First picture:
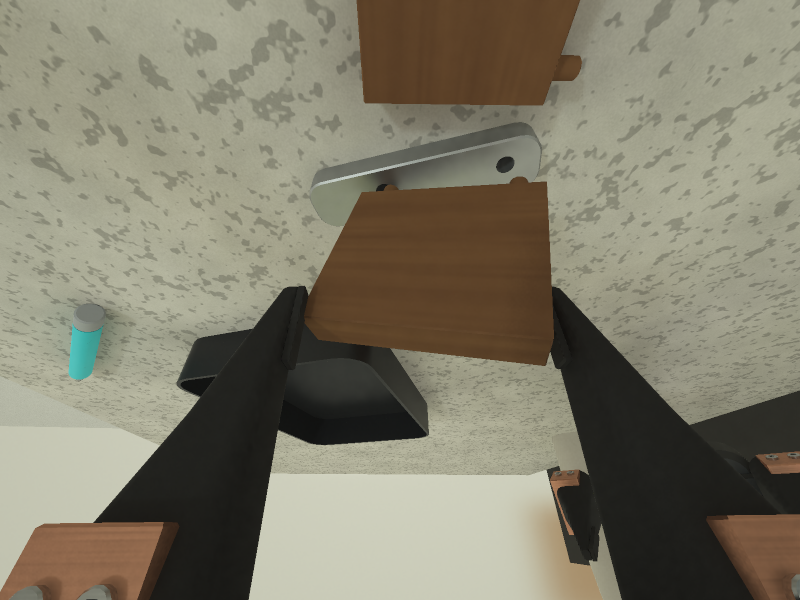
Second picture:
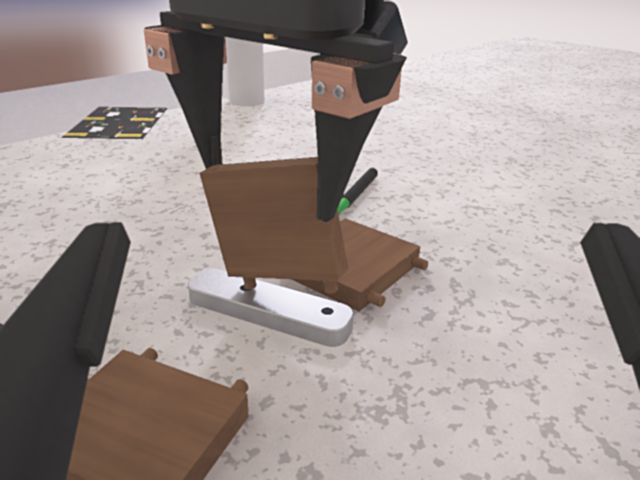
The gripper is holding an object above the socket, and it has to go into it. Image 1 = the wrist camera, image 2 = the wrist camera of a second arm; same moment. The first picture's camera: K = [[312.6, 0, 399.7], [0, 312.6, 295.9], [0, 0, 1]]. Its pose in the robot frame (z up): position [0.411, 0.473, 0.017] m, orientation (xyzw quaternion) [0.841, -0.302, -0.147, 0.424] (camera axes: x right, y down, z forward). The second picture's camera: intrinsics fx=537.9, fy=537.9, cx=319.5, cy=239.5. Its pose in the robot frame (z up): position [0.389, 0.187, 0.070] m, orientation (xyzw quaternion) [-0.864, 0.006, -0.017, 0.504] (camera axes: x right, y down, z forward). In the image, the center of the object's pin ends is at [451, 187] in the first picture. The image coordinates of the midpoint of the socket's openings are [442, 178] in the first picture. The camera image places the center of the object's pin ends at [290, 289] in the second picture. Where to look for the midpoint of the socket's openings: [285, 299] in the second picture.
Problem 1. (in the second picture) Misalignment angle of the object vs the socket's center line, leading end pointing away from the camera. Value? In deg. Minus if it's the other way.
-9
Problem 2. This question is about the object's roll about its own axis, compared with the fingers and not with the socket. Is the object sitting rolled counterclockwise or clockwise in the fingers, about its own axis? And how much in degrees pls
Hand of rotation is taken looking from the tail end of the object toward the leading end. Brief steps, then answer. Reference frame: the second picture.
Across its leading end, its midline runs from [246, 287] to [337, 291]
Square in the fingers, that would run from [254, 281] to [330, 297]
So it's rolled about 14° counterclockwise
So: 14° counterclockwise
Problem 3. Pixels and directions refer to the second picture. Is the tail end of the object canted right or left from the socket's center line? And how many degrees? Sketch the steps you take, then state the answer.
Leading end at [290, 289]
50 mm back along its center line: [267, 194]
If it were straight, that would be at [289, 197]
The difference has a component of 21.9 px left
At about 2.19 px/mm, that's 21.9 / 2.19 = 10.0 mm
Its tail end leans asin(10.0 / 50) = 12° that way, so its leading end points right
So: 12° left
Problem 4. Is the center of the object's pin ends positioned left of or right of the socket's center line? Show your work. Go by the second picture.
Leading end at [290, 289], socket at [285, 299]
Gap along the axis ≈ 6.8 mm
Pushed straight in, it lands at [290, 300]
Its miss has a component of 4.7 px right
Scale that way ≈ 1.99 px/mm
Offset = 4.7 / 1.99 = 2.4 mm
So: Right
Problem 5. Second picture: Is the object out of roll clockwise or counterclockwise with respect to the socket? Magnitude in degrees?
0°
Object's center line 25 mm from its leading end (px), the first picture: [440, 233]
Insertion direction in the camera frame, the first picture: [-0.01, -0.80, 0.60]
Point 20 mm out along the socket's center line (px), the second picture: [285, 265]
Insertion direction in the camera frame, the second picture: [-0.02, 0.87, 0.49]
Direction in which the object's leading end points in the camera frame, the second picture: [0.18, 0.91, 0.36]
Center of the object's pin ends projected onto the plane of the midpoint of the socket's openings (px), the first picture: [449, 176]
